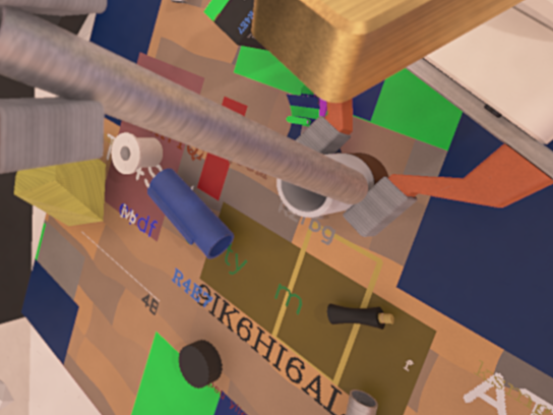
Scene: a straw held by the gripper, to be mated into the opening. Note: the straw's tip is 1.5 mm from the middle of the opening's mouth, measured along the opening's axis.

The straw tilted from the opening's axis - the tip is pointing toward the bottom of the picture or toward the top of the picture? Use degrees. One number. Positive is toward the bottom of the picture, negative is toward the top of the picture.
13
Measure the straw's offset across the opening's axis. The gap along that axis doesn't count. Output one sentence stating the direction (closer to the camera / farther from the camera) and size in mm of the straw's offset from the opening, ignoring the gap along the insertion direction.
The straw is 15.5 mm closer to the camera.
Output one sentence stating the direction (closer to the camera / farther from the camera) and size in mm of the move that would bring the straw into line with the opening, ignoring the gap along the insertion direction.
Move it 15.5 mm farther from the camera.
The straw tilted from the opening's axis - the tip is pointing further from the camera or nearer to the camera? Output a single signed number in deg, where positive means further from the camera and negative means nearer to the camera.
4
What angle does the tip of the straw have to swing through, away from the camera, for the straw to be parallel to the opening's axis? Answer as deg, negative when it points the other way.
-4
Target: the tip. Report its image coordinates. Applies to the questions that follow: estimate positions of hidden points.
[349, 186]
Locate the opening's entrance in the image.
[303, 186]
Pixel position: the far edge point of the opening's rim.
[281, 189]
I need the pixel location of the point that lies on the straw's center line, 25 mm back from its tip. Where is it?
[311, 170]
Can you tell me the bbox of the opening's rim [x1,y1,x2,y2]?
[280, 161, 328, 211]
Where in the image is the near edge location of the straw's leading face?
[367, 184]
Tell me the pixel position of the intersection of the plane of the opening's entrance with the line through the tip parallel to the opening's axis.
[351, 186]
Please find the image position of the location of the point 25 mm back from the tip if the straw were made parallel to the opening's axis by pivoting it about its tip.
[309, 192]
